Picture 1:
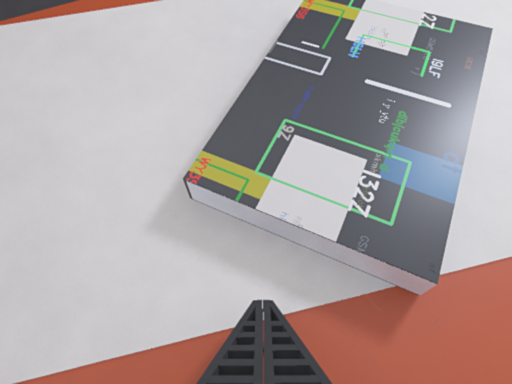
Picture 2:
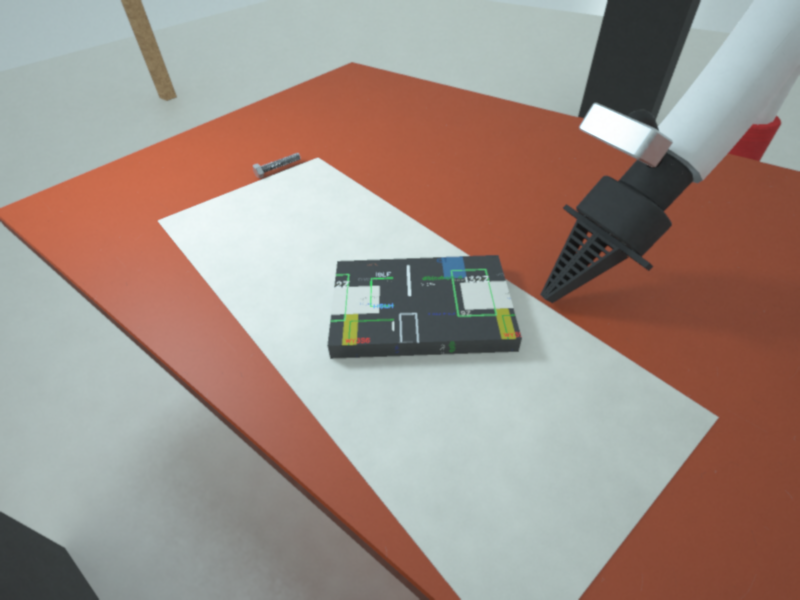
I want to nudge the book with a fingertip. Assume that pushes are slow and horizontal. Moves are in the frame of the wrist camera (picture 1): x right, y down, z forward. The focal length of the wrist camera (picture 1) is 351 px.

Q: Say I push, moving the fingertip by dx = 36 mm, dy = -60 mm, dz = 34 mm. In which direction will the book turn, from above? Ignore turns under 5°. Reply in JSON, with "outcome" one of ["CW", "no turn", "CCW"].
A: {"outcome": "no turn"}

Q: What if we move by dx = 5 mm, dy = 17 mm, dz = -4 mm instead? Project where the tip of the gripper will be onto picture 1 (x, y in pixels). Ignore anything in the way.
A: (275, 361)

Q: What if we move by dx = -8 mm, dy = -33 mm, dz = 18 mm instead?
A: (246, 236)

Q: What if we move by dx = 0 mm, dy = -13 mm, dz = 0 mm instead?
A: (263, 287)

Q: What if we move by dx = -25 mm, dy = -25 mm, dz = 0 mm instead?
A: (205, 260)
